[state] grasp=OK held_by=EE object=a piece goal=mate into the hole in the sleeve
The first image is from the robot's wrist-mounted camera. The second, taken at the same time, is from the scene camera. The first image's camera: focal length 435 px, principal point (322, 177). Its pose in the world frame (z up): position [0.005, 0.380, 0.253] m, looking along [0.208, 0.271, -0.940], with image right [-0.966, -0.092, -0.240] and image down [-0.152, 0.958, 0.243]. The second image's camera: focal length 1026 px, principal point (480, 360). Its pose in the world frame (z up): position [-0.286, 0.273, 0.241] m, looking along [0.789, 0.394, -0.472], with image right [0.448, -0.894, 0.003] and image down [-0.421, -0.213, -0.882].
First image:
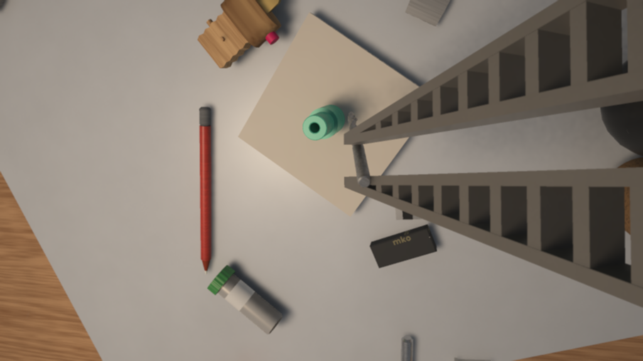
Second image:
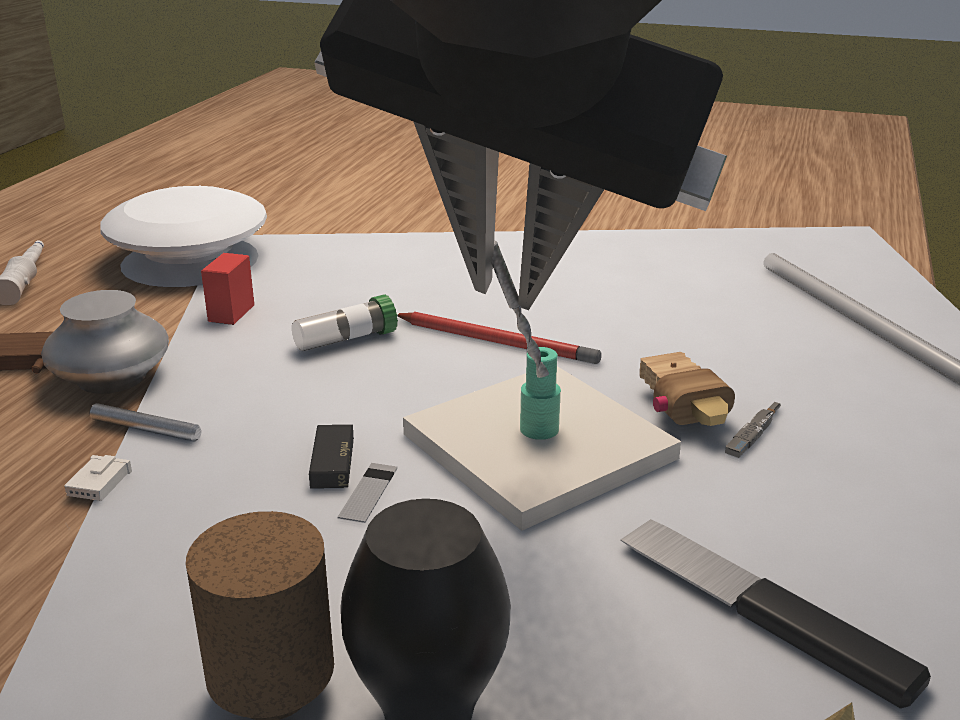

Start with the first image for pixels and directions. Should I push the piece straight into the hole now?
Not yet. Swing the piece's back end 14.0° to the left and 15.6° toward the top of the picture, pivoting on its leading end. Shift the piece 19 mm to the left and 7 mm toward the bottom of the picture. Then slide it straight in.
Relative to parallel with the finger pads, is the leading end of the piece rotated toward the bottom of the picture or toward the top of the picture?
up
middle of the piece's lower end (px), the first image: (352, 115)
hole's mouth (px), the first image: (314, 127)
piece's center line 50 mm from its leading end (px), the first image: (361, 165)
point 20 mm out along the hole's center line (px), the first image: (303, 133)
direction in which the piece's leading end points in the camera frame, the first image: [-0.01, -0.50, 0.87]
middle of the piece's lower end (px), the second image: (543, 375)
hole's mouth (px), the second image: (542, 353)
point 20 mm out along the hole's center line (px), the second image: (543, 309)
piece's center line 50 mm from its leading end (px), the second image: (501, 271)
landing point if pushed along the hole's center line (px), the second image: (543, 377)
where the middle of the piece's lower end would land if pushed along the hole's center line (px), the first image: (352, 115)
